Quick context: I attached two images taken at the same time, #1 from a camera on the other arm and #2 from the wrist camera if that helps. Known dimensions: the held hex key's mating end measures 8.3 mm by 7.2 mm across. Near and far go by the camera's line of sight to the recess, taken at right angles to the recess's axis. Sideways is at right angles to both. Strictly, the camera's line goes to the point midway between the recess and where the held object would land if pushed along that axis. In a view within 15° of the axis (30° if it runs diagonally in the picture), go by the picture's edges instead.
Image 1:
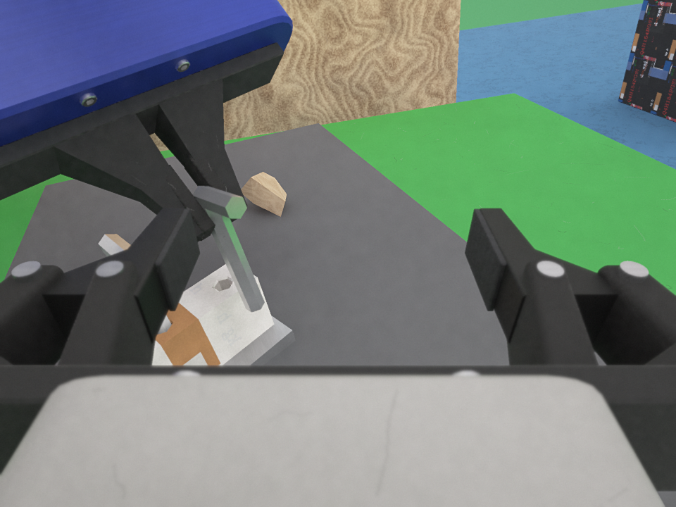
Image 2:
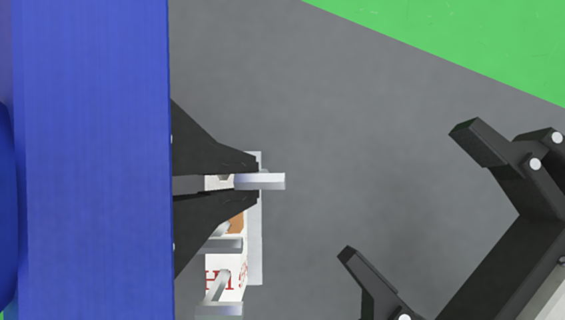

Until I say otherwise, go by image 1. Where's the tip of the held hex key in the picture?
(255, 306)
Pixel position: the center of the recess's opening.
(223, 283)
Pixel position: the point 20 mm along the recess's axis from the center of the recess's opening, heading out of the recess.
(208, 249)
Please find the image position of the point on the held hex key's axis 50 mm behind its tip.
(211, 203)
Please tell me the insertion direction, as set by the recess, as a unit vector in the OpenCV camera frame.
[0.16, 0.78, 0.60]
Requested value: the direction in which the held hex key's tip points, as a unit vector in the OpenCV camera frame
[0.22, 0.81, 0.55]
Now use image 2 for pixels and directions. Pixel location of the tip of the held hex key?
(263, 174)
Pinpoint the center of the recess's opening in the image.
(223, 174)
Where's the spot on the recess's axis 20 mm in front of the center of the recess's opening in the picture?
(215, 176)
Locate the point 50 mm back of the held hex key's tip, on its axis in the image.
(245, 181)
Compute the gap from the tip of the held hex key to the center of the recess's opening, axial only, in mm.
0.5 mm
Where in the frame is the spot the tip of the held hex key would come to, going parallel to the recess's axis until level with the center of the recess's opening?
(263, 174)
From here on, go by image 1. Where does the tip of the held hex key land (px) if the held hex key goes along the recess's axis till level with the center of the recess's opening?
(256, 307)
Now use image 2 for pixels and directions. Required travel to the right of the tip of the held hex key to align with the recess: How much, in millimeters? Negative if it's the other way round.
-25.9
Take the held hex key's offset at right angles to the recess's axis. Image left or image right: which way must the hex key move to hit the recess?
Image left
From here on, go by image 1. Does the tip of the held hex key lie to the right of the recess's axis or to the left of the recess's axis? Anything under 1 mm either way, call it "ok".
Right
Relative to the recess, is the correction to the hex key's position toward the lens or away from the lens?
Away from the lens
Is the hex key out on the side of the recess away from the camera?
No
